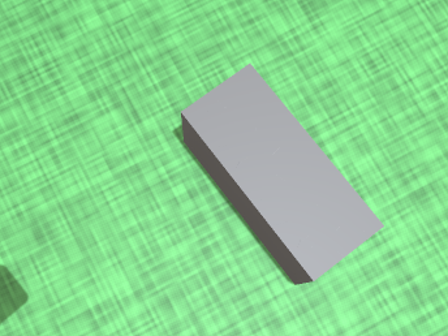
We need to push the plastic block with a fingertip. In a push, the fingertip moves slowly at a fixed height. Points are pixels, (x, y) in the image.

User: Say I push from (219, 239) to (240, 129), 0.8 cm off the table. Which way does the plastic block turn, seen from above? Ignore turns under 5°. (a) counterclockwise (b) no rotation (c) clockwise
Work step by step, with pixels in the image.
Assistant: In the image, it goes mostly up.
The center of mass is at (273, 179). Projected to the push's height, it's at (269, 187).
The push's line passes left of the center of mass.
Pushing up, left of the center of mass, turns it clockwise.
Answer: c
